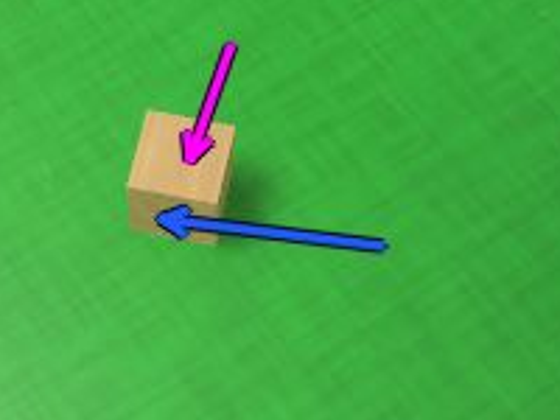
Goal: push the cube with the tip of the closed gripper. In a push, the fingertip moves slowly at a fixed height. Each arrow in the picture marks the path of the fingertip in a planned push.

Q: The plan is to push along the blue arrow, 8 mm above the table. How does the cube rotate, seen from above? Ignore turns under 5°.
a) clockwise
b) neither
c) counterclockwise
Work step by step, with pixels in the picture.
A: The push goes from (381, 246) to (162, 219).
In the picture, it goes mostly left.
The center of mass is at (181, 179). Projected to the push's height, it's at (181, 186).
The push's line passes below the center of mass.
Pushing left, below the center of mass, turns it clockwise.
Answer: a
